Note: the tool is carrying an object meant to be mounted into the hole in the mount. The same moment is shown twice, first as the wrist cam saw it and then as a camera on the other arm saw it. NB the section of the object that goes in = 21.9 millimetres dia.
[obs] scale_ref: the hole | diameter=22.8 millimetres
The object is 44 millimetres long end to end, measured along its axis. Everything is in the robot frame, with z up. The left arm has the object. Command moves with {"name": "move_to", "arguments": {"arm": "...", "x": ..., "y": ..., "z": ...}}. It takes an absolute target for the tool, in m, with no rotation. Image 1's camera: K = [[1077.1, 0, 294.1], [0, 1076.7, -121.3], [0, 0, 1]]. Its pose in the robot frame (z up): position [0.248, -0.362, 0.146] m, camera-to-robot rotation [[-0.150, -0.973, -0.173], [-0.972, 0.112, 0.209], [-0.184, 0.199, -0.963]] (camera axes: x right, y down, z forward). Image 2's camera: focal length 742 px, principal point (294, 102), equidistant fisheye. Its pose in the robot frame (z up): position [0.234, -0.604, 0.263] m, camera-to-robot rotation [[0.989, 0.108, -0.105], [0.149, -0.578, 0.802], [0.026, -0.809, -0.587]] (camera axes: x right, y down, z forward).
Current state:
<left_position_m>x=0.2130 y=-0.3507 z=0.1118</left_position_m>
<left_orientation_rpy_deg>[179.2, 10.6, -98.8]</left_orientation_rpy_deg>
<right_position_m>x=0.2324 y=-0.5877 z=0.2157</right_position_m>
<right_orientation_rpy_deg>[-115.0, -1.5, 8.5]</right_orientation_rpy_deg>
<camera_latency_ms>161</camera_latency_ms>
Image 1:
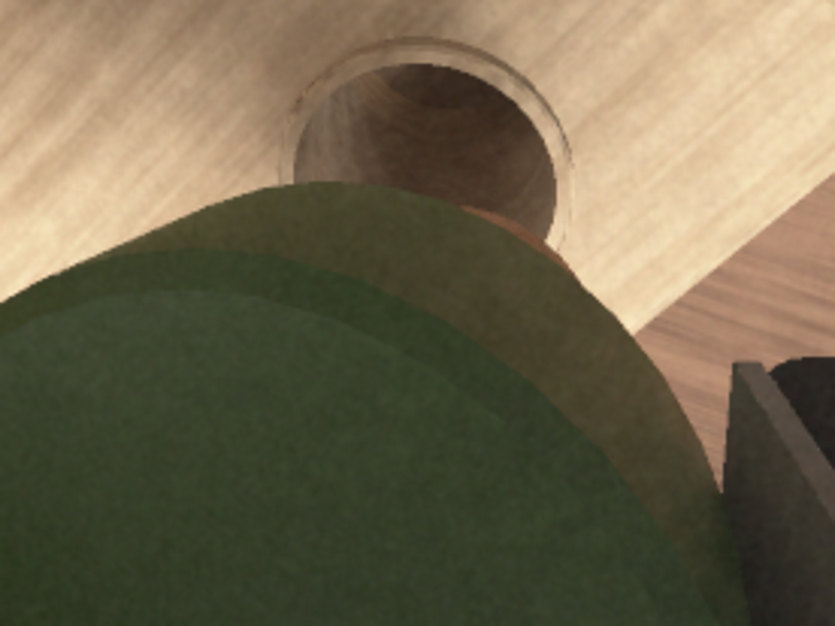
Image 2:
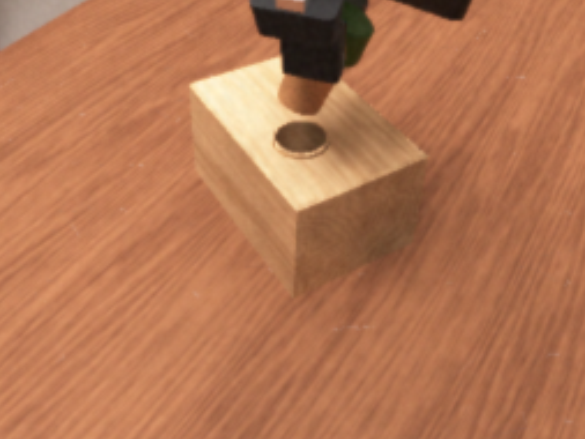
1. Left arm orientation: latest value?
[179.2, 10.6, -98.8]
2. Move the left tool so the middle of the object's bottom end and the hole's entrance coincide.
{"name": "move_to", "arguments": {"arm": "left", "x": 0.2140, "y": -0.3468, "z": 0.0900}}
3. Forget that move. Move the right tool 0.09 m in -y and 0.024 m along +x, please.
{"name": "move_to", "arguments": {"arm": "right", "x": 0.2564, "y": -0.6777, "z": 0.2157}}
